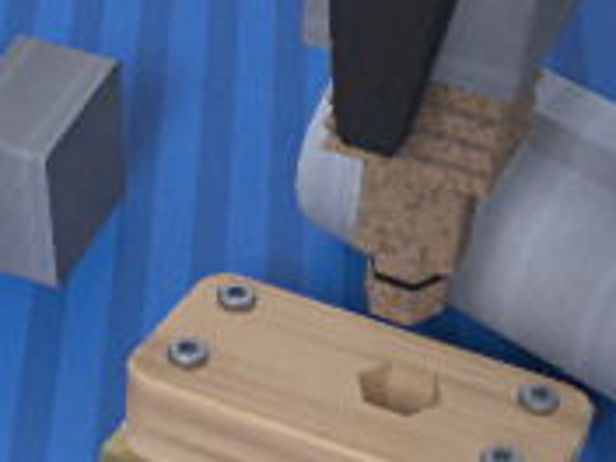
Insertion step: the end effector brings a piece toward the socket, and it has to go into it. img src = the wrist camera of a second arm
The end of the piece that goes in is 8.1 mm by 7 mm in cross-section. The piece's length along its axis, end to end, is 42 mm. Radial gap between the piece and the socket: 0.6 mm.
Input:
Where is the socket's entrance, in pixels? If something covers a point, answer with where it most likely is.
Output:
(399, 388)
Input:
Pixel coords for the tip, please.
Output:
(402, 299)
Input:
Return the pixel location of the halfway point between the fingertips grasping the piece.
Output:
(412, 110)
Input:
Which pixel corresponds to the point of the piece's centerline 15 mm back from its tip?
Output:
(422, 167)
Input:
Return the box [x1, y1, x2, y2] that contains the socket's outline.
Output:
[357, 362, 442, 415]
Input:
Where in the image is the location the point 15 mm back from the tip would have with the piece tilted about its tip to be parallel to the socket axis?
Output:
(430, 158)
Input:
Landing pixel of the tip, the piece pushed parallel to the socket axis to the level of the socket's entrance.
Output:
(387, 377)
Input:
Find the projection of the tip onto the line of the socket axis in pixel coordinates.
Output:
(415, 310)
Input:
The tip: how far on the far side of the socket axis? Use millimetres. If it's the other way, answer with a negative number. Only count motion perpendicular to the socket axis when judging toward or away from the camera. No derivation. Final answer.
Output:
1.5
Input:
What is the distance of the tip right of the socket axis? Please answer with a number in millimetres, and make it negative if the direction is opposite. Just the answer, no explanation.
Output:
-1.4
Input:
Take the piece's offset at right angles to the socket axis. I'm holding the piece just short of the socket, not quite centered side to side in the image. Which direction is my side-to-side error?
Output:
Leftward.
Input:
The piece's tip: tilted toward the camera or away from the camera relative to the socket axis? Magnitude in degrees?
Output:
away, 6.7 deg
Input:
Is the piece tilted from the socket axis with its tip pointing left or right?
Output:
right
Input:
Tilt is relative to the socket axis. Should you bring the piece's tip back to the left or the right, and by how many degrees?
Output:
The left, 2.0°
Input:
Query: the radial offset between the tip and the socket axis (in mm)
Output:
2.0 mm
